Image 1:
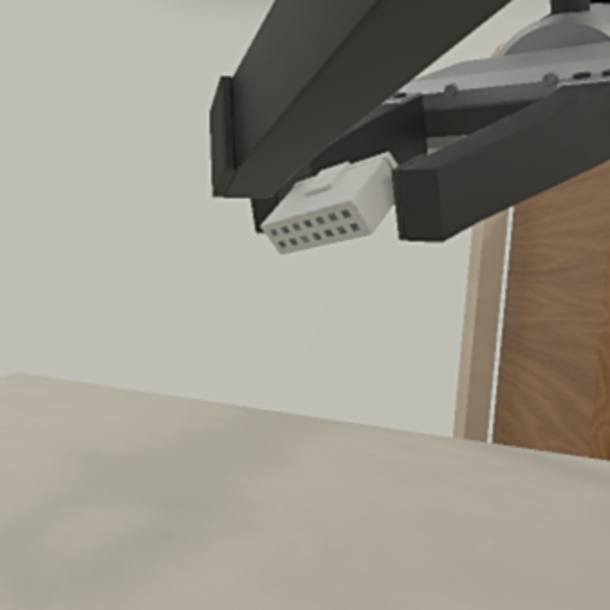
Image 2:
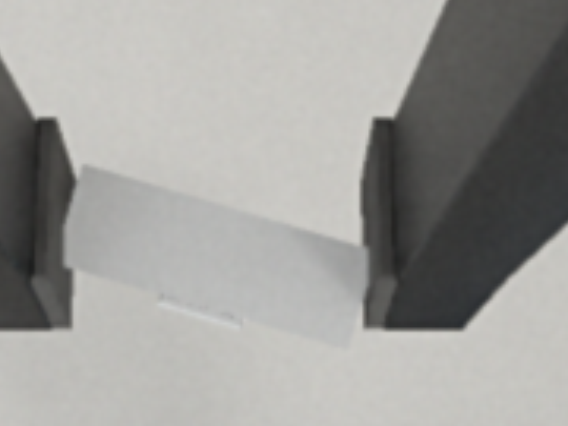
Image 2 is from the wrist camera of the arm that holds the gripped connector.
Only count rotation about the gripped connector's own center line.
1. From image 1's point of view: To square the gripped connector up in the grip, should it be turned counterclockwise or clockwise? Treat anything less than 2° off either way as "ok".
clockwise
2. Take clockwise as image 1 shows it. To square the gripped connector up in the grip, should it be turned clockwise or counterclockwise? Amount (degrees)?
clockwise, 16°
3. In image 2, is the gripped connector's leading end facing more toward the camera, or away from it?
away
